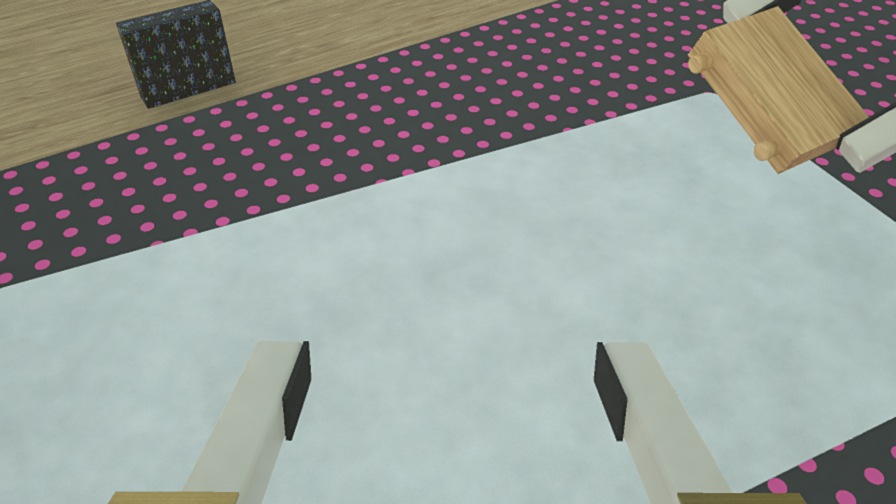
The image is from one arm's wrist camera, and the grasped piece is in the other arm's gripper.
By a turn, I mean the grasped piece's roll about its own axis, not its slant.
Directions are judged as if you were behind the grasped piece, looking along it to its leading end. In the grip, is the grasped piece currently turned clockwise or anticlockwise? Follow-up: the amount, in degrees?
7° anticlockwise
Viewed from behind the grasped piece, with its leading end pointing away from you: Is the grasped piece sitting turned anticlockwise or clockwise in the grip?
Anticlockwise
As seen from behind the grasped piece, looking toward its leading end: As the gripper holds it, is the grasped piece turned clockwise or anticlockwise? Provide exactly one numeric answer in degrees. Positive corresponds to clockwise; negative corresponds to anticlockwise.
-7
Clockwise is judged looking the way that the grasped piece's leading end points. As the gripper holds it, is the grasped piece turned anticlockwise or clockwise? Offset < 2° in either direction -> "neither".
Anticlockwise
